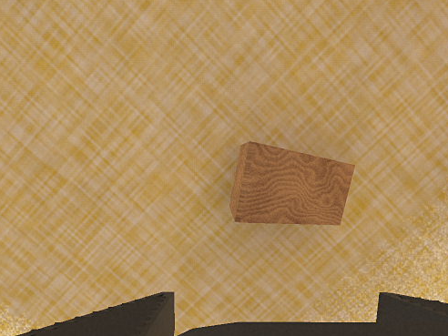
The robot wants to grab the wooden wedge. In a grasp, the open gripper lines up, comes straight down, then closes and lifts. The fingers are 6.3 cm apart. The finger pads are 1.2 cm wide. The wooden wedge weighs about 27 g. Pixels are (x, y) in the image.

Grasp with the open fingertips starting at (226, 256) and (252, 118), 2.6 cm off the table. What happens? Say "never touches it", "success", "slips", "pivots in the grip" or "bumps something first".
success
